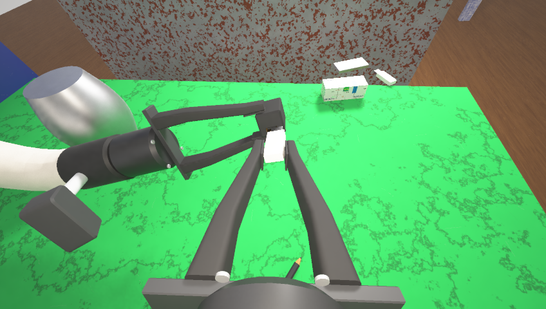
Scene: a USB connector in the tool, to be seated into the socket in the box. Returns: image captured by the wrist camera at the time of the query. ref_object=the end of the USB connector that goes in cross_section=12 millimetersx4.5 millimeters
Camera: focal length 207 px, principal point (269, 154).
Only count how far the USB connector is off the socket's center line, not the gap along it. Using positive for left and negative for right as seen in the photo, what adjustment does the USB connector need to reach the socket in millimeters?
+5.6 mm

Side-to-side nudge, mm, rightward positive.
-5.6 mm

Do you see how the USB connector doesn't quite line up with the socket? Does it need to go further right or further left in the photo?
It needs to go further left.

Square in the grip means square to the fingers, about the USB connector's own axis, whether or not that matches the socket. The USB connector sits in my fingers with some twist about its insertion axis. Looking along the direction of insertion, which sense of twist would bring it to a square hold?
Clockwise

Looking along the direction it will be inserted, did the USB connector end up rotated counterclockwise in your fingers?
Yes

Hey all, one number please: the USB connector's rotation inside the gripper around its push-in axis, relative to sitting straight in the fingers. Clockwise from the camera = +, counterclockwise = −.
-13.3°

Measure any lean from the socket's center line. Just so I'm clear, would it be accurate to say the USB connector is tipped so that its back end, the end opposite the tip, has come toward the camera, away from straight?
No

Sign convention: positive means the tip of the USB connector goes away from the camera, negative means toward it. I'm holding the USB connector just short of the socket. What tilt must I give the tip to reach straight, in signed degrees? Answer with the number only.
2.1
